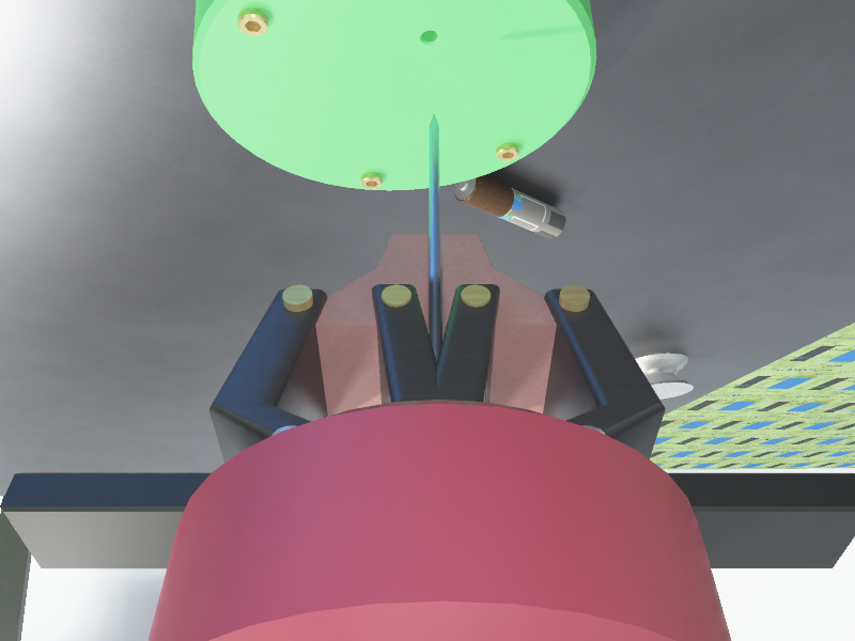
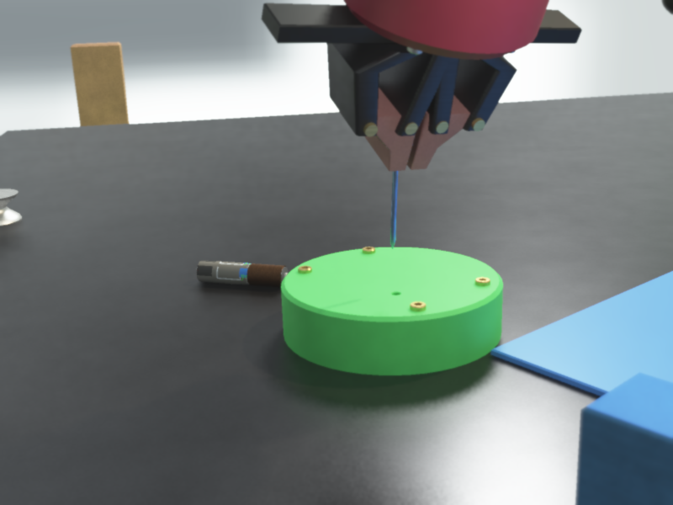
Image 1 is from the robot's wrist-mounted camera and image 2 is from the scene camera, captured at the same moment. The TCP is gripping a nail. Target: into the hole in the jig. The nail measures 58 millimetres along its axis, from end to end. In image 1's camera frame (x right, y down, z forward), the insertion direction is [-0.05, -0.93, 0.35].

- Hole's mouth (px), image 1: (429, 37)
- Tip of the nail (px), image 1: (434, 114)
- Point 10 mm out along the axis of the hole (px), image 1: (432, 78)
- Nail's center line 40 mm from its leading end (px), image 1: (434, 299)
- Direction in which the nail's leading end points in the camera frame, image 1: [0.00, -0.93, 0.37]
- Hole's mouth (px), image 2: (395, 293)
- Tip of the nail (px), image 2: (392, 249)
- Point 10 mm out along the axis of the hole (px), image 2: (395, 268)
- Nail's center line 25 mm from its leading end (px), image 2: (394, 183)
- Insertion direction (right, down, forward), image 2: [0.03, 0.96, 0.29]
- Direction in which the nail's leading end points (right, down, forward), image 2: [-0.02, 0.96, 0.28]
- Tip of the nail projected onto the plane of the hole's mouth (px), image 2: (393, 291)
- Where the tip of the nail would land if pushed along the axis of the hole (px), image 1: (429, 45)
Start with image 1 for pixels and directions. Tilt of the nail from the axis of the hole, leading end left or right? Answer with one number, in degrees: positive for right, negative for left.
+3
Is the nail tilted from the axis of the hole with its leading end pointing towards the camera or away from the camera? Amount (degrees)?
Away, 1 deg
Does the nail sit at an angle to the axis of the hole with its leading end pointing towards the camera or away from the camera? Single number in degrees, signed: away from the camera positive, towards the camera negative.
+1
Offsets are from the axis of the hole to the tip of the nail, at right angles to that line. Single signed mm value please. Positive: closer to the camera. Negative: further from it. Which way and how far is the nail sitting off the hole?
-2.3
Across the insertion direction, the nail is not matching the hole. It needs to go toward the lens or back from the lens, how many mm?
Toward the lens, 2.3 mm.
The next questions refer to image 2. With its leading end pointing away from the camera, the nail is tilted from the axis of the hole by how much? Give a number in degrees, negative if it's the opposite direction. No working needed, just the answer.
-1
